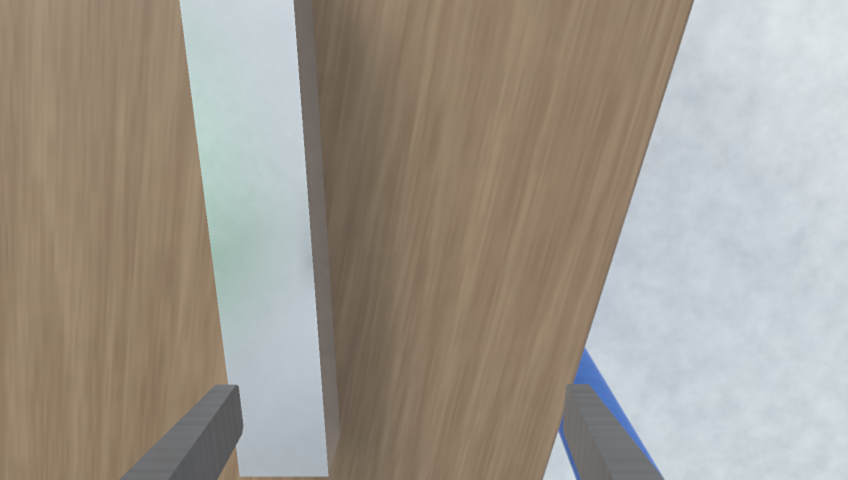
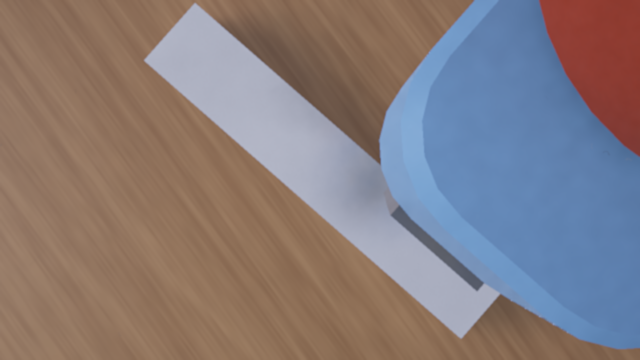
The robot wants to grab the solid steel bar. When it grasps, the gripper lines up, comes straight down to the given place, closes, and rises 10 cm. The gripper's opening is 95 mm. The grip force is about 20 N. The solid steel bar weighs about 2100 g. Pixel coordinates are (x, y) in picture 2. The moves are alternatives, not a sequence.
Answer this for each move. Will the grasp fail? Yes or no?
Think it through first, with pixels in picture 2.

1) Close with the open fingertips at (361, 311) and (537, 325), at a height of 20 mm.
Way in: clear.
The fingers overlap it by 11 mm from their tips.
They meet a corner or a slope.
That's too steep for friction to hold.
Answer: Yes

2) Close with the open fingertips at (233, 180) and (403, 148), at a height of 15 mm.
Way in: clear.
The fingers overlap it by 15 mm from their tips.
They meet a corner or a slope.
That's too steep for friction to hold.
Answer: Yes
